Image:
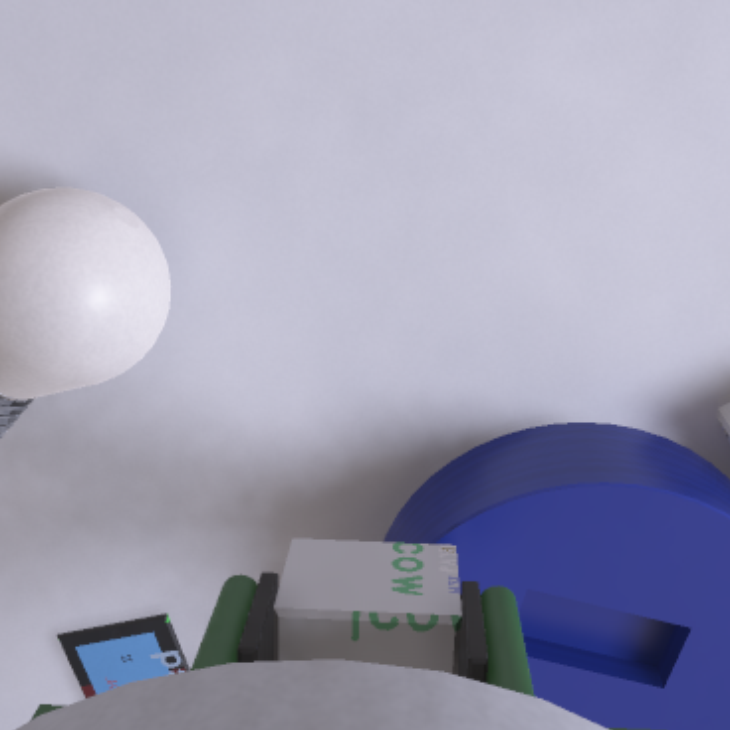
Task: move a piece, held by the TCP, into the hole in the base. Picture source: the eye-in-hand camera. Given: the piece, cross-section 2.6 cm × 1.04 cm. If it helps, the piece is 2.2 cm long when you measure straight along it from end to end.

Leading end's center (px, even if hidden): (373, 568)
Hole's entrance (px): (597, 639)
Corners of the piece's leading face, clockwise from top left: (298, 540), (449, 547), (446, 595), (298, 588)
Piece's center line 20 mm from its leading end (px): (367, 640)
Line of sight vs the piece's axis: 30°
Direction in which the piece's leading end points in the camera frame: [0.00, -0.28, 0.96]
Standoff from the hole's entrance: 2 mm
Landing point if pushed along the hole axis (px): (374, 560)

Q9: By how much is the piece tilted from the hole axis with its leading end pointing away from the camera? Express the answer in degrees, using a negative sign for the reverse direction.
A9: 5

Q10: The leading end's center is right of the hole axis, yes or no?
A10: No

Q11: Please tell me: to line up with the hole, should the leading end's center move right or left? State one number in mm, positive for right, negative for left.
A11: 36

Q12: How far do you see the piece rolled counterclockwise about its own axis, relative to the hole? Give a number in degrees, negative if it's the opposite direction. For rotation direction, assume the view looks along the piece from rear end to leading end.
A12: 12

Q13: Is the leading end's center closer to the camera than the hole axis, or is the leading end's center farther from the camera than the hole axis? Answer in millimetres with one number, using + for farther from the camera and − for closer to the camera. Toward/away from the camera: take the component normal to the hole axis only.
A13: -19

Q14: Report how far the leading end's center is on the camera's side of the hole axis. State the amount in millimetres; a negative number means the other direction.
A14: 19
